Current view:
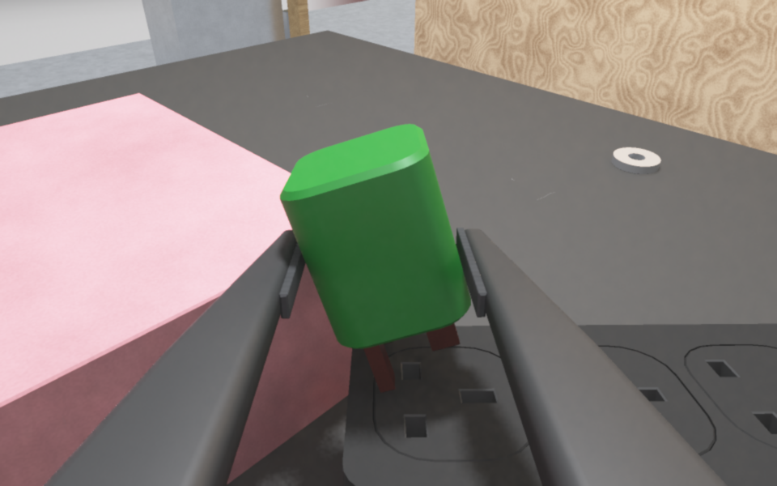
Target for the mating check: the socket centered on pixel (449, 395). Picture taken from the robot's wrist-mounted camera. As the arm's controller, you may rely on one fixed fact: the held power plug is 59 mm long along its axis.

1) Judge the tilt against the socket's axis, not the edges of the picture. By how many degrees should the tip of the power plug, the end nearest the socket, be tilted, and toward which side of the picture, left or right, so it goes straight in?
16.9° to the left

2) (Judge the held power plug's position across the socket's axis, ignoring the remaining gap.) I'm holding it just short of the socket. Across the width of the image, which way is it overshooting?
To the left.

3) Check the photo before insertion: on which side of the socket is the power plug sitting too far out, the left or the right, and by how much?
The left, 8.5 mm

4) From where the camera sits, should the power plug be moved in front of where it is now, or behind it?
in front

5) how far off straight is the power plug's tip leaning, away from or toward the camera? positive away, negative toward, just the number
+1.8°
